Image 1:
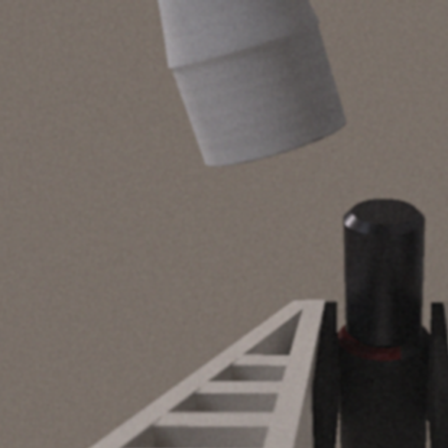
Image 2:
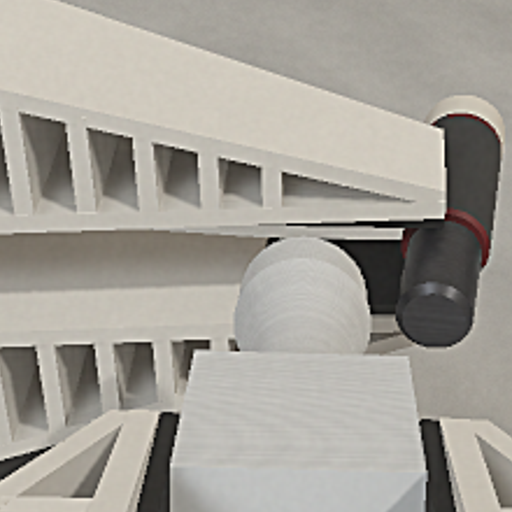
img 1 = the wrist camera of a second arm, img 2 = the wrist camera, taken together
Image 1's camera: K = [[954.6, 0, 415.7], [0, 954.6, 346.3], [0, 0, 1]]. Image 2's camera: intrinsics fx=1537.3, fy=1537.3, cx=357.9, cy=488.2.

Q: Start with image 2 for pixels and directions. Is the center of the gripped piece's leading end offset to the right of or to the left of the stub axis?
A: left

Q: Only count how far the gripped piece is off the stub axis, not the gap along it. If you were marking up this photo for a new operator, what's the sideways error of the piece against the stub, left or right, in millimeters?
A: Left, 16.5 mm

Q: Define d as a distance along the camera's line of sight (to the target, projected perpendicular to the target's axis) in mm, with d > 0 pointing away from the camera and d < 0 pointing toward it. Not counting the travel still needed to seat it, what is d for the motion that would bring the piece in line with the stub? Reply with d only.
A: 8.5

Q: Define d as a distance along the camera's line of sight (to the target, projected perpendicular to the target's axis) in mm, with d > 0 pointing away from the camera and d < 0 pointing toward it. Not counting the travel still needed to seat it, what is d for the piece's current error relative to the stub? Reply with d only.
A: -8.5

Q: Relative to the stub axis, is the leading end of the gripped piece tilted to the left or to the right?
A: left

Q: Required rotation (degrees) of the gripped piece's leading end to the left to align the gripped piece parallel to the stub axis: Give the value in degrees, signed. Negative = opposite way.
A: -6

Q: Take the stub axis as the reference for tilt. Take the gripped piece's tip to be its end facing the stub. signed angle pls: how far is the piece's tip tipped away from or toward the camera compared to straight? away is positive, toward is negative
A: +17°

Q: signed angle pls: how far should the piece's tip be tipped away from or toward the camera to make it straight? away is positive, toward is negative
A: -17°
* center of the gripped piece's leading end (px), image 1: (277, 144)
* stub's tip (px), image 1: (384, 211)
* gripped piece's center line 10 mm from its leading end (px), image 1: (245, 46)
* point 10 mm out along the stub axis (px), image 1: (384, 132)
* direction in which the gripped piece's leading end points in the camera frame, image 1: [0.26, 0.89, 0.37]
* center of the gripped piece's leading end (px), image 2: (303, 297)
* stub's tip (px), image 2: (433, 320)
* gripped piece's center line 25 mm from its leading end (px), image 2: (301, 370)
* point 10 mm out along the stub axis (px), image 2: (426, 365)
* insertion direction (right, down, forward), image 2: [0.13, -0.65, 0.75]
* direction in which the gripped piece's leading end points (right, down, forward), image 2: [-0.02, -0.42, 0.91]
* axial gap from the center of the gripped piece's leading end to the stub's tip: 13.6 mm
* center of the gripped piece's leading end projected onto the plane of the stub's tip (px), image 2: (319, 238)
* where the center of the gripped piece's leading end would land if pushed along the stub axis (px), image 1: (283, 262)
